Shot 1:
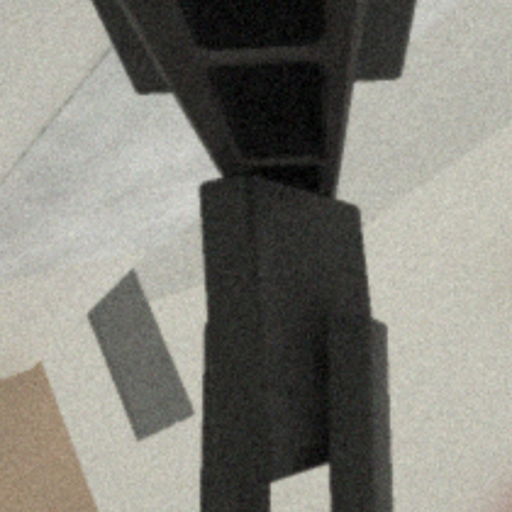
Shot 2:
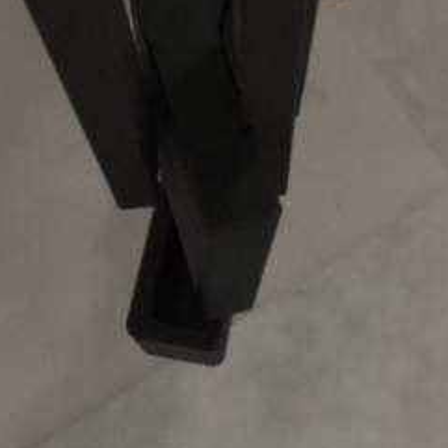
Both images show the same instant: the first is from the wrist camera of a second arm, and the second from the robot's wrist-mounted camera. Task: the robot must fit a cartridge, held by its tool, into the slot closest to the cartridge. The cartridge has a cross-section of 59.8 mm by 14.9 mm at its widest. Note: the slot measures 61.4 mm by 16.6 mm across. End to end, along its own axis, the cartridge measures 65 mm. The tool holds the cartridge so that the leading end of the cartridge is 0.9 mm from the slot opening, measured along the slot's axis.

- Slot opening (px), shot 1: x=287, y=191
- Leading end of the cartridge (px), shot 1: x=287, y=195
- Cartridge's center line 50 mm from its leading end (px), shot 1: x=306, y=396
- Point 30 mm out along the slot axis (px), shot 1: x=293, y=309
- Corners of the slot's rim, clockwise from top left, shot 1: x=244, y=168, x=320, y=164, x=318, y=208, x=262, y=211
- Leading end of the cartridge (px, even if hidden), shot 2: x=200, y=221
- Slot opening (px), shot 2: x=200, y=222
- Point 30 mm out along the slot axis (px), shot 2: x=194, y=178
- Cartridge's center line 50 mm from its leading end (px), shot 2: x=199, y=129
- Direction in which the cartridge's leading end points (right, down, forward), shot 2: [-0.05, 0.32, 0.95]
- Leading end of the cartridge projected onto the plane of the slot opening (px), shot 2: x=200, y=222
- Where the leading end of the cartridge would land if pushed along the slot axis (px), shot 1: x=287, y=191
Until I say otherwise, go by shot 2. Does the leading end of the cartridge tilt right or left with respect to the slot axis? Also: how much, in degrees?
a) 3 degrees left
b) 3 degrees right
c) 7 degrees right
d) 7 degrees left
a
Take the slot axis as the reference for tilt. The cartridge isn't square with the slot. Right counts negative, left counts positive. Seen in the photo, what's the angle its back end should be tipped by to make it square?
3°
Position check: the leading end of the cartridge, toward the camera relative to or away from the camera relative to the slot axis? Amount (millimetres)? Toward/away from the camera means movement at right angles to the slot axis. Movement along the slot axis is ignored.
0.0 mm
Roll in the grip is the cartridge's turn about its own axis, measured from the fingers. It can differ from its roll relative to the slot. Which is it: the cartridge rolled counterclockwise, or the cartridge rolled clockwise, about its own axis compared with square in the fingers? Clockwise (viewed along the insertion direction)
Counterclockwise
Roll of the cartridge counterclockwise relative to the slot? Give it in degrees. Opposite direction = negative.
+28
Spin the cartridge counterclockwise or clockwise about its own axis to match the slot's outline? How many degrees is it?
Clockwise, 28 degrees
